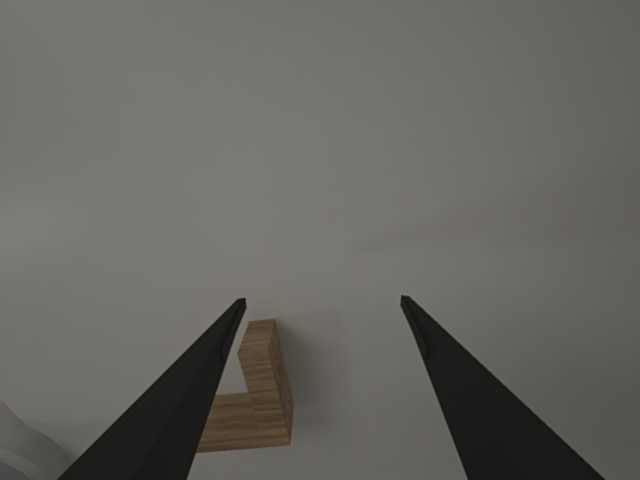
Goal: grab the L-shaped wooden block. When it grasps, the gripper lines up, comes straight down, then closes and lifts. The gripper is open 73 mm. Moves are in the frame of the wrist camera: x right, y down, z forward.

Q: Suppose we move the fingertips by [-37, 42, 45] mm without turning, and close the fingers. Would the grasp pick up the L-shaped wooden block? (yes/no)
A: yes

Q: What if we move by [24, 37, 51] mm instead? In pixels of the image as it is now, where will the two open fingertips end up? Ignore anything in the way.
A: [303, 341] and [415, 339]

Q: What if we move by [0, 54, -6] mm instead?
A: [242, 424] and [404, 422]

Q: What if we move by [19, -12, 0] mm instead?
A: [286, 277] and [441, 275]
